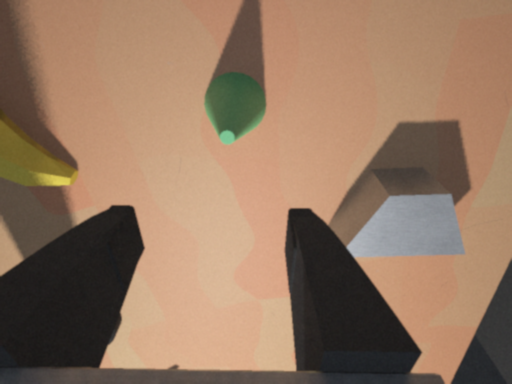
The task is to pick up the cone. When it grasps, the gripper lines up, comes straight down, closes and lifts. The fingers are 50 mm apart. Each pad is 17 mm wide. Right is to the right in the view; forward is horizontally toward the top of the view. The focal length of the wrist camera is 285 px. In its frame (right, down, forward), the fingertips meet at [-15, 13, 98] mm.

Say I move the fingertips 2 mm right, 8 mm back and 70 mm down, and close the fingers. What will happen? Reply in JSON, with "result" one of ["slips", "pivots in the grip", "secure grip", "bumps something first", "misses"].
{"result": "misses"}

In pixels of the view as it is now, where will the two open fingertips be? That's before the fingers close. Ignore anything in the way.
[190, 159] and [279, 161]

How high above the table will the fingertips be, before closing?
42 mm

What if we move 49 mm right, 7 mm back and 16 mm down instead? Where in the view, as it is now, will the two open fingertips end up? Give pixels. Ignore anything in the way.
[278, 216] and [402, 218]

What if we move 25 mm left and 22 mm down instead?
[98, 193] and [220, 195]

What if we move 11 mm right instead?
[171, 228] and [317, 230]

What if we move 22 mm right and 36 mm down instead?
[216, 176] and [327, 178]

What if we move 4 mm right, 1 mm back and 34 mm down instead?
[175, 180] and [287, 181]

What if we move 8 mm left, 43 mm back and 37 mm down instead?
[167, 246] and [260, 248]

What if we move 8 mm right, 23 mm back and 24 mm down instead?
[186, 233] and [296, 234]

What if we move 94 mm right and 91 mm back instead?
[362, 367] and [459, 368]
